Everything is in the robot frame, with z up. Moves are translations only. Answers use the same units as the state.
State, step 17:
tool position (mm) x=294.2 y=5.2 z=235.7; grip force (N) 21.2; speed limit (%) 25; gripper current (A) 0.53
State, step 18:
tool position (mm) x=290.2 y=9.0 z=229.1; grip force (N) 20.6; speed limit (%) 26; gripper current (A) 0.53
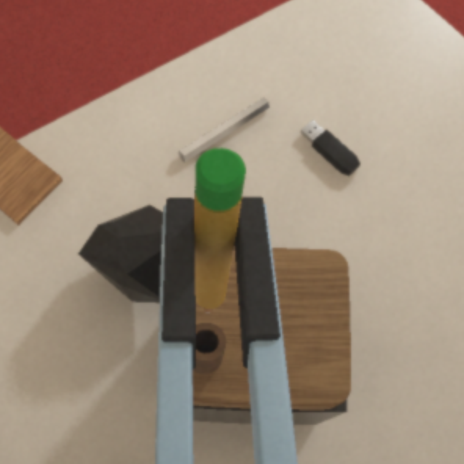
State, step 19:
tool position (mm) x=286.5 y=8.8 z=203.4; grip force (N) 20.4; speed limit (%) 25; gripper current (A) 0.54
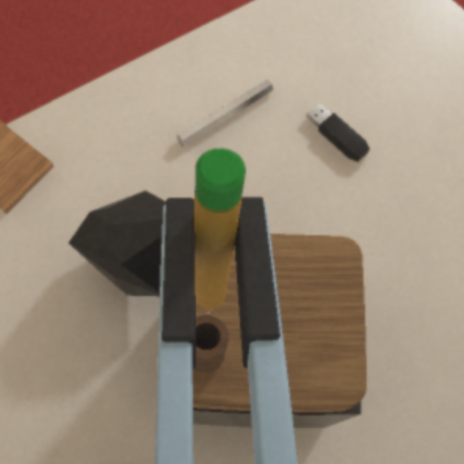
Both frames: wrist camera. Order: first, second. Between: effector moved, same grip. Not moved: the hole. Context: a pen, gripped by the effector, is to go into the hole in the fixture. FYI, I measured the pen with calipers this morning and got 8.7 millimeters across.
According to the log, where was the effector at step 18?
x=290.2 y=9.0 z=229.1

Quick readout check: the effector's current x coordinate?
286.5

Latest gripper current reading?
0.54 A
